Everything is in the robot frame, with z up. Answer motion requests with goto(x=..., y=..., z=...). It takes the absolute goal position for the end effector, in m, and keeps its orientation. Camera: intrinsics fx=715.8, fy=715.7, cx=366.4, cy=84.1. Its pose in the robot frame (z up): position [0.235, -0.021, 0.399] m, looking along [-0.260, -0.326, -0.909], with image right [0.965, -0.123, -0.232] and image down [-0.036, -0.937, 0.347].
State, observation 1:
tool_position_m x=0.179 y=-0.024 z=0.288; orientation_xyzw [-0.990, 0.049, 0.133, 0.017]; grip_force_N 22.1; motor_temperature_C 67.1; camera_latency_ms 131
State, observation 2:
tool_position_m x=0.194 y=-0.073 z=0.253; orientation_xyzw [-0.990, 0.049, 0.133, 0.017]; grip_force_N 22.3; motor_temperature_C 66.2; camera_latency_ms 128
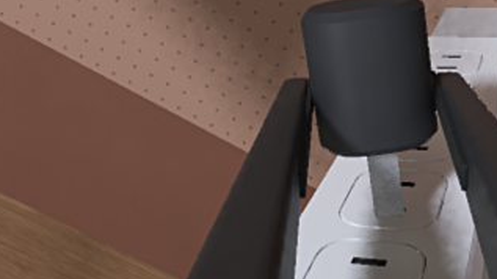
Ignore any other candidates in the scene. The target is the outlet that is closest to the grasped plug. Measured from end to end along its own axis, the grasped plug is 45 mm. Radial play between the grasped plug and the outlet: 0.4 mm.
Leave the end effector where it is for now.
goto(x=0.194, y=-0.073, z=0.253)

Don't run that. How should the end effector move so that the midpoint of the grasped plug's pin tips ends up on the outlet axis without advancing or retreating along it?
goto(x=0.194, y=-0.073, z=0.245)

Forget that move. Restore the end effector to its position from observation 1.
goto(x=0.179, y=-0.024, z=0.288)

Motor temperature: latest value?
66.2 C
